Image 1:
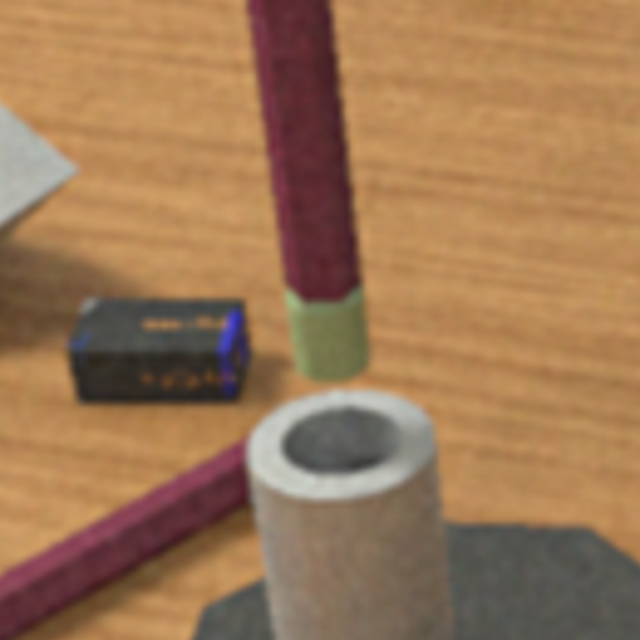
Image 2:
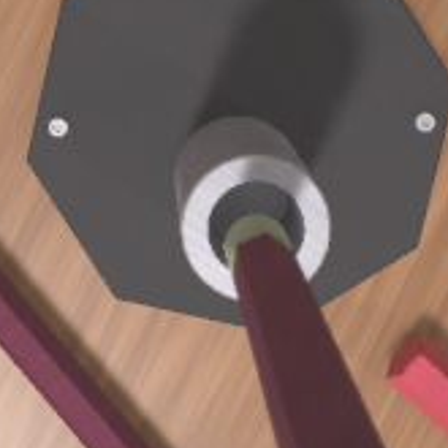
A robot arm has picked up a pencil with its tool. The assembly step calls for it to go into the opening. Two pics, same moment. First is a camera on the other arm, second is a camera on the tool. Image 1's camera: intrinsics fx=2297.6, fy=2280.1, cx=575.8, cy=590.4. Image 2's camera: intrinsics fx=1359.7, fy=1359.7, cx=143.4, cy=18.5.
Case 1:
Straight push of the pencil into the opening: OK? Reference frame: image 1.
Yes. It's lined up and straight, so push it straight in.
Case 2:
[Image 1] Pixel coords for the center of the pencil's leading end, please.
[334, 367]
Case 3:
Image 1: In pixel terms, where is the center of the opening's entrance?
[341, 440]
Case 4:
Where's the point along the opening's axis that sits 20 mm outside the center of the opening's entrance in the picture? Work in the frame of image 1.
[327, 321]
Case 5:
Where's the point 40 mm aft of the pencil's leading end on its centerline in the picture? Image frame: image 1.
[302, 107]
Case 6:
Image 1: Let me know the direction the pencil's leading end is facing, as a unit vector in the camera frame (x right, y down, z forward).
[0.04, 0.78, 0.63]
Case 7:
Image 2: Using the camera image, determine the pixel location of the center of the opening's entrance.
[256, 229]
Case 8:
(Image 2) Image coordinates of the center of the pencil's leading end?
[255, 244]
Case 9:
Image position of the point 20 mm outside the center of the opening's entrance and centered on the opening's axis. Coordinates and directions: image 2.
[266, 257]
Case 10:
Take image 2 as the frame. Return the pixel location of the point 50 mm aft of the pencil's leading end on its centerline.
[288, 335]
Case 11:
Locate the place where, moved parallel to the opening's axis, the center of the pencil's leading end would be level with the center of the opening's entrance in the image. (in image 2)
[250, 228]
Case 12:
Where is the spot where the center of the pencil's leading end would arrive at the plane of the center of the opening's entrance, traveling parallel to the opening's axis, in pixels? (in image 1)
[342, 436]
